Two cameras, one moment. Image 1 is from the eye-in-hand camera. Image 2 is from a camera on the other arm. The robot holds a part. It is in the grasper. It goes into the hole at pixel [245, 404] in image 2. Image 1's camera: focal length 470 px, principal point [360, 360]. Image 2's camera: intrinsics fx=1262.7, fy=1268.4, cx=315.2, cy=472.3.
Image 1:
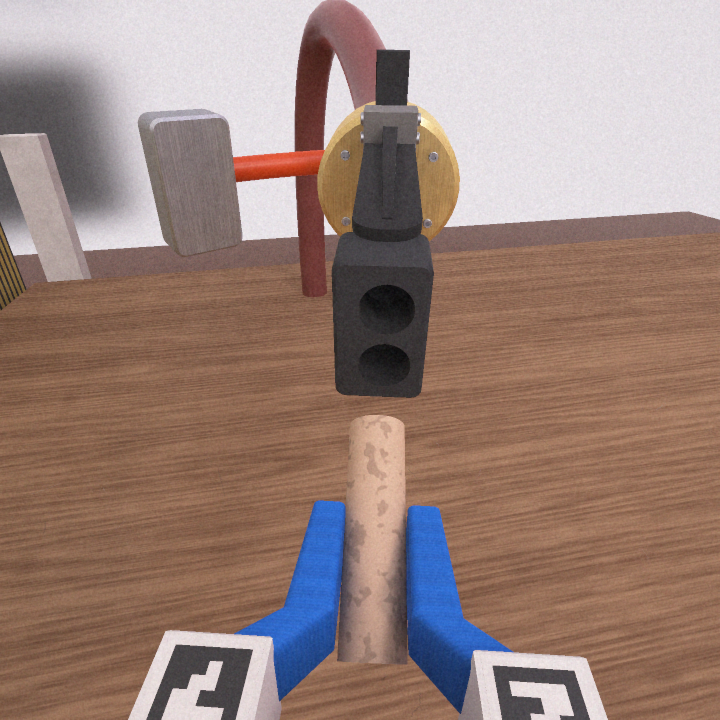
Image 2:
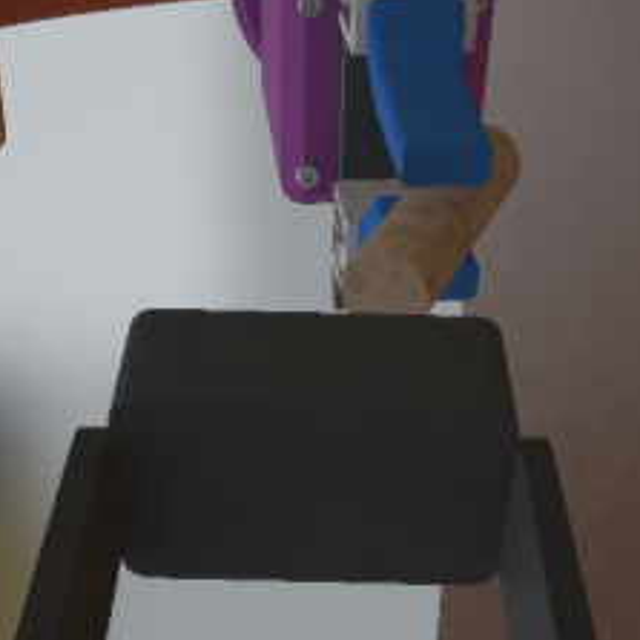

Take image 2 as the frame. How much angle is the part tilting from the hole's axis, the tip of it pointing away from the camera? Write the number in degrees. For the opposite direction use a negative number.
-1
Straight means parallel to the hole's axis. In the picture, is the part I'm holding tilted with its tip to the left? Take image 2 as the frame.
Yes
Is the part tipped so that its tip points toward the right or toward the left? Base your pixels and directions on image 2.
Its tip points toward the left.
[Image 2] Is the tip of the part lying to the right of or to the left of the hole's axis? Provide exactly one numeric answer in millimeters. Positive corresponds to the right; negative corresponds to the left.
19
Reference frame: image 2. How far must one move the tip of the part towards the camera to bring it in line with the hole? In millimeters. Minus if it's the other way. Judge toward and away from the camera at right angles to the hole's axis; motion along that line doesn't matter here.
-1
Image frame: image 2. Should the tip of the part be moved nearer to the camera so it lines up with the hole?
no
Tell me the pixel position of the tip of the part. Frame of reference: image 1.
[377, 426]
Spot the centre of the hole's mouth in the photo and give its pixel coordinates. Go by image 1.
[386, 310]
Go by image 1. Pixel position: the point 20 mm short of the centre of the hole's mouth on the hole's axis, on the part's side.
[385, 352]
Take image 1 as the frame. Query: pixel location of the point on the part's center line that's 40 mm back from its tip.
[373, 605]
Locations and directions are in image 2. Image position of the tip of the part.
[383, 294]
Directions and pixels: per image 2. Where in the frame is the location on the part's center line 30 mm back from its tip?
[447, 209]
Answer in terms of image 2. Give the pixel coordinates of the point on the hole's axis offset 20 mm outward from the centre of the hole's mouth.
[253, 321]
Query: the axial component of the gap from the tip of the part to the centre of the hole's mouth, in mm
26 mm
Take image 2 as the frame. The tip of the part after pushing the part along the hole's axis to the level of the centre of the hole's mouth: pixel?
[389, 399]
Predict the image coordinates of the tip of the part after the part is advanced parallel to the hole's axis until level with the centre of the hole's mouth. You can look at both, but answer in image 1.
[379, 364]
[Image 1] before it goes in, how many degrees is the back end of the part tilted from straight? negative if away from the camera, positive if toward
-22°
